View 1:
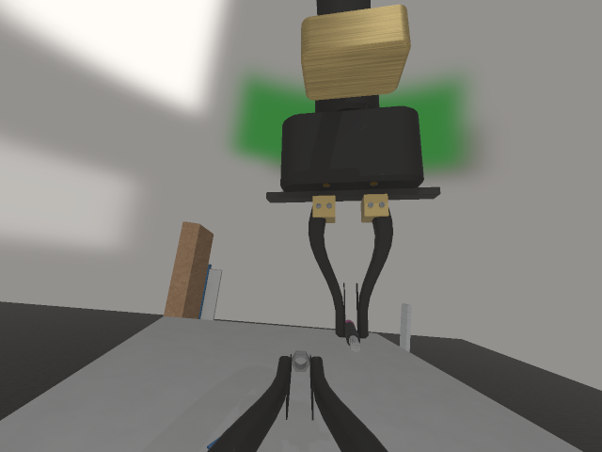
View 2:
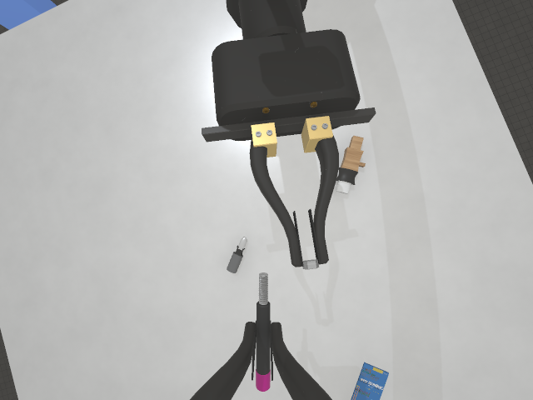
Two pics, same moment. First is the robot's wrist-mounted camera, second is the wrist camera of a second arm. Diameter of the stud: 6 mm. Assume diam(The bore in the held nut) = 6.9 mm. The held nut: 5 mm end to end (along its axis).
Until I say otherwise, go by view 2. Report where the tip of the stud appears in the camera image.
(263, 274)
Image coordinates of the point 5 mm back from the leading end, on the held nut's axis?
(309, 260)
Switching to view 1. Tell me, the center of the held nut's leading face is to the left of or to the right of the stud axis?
left
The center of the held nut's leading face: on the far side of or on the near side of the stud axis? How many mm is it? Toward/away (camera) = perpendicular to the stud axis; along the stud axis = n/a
10.5 mm to the far side
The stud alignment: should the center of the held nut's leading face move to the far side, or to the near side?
near side
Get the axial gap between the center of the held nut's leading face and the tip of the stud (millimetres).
1.5
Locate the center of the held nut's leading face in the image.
(300, 358)
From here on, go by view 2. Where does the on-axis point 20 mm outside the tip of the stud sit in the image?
(263, 242)
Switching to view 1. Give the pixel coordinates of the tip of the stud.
(355, 347)
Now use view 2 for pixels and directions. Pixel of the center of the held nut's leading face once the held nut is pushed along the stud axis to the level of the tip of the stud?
(311, 270)
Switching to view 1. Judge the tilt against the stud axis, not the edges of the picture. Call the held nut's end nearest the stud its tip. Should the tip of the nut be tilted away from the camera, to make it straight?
Yes
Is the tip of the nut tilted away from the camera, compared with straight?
No
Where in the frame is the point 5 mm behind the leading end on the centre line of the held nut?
(300, 363)
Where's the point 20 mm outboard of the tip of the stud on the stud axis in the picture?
(358, 358)
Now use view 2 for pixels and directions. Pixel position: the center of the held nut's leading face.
(311, 268)
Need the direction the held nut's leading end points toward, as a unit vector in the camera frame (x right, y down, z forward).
[0.12, 0.97, -0.22]
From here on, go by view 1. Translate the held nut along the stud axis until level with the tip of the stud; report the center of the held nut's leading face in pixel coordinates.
(301, 357)
